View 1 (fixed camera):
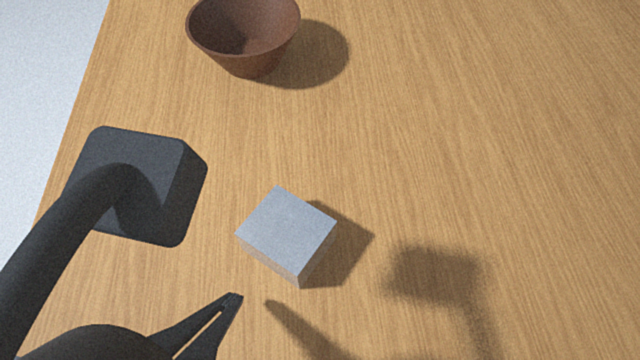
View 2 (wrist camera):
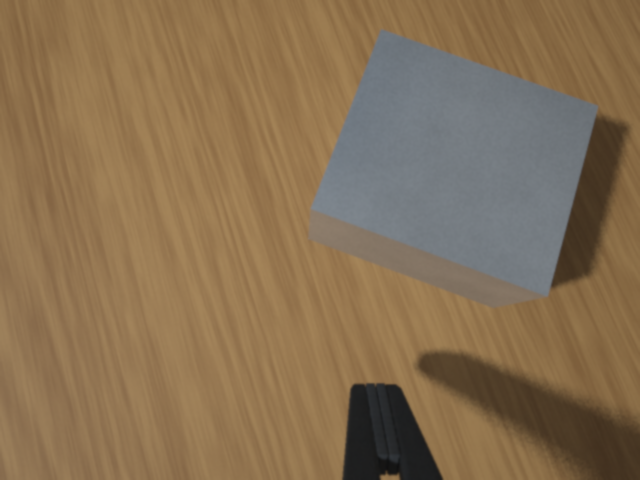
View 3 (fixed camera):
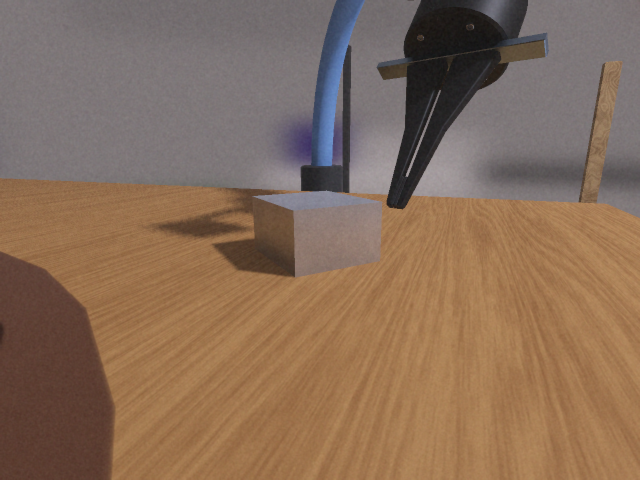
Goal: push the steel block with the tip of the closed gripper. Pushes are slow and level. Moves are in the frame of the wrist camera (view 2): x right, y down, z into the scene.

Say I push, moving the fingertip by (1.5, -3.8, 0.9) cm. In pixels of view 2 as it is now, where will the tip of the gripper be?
(430, 227)

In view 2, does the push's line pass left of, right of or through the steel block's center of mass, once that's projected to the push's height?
Through it

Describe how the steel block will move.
It slides along with almost no turn.
